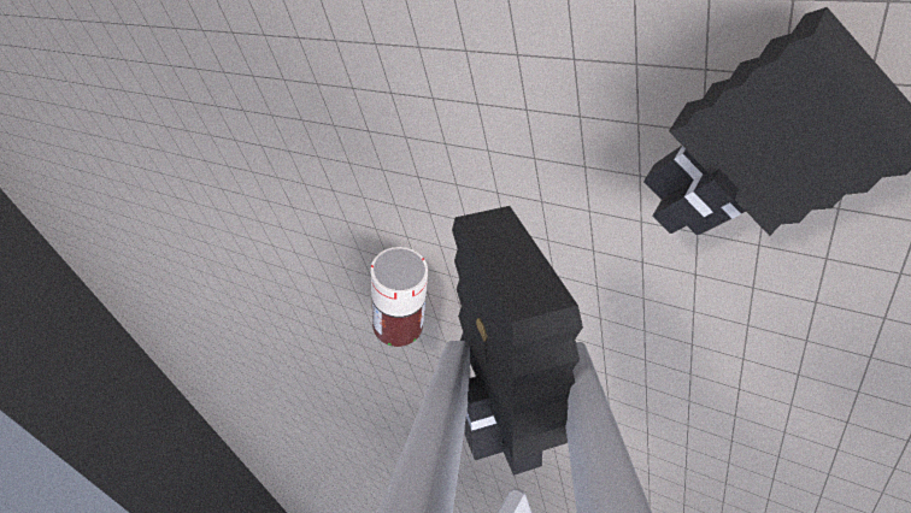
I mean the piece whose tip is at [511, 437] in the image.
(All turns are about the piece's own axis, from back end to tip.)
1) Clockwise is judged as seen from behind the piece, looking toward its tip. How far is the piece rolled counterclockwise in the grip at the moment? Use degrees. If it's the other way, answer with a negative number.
+21
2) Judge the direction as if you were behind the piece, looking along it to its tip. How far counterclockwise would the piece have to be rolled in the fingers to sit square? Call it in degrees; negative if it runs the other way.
-21
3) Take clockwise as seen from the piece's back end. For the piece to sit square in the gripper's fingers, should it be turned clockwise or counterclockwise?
Clockwise
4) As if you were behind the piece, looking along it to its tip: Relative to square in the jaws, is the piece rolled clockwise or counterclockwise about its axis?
Counterclockwise
